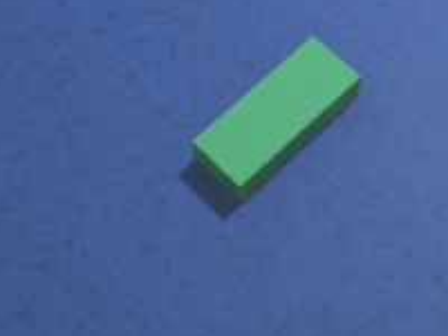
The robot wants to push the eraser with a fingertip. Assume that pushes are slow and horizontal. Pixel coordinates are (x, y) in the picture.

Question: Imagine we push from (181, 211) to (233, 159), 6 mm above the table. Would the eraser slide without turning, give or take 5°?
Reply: Yes.
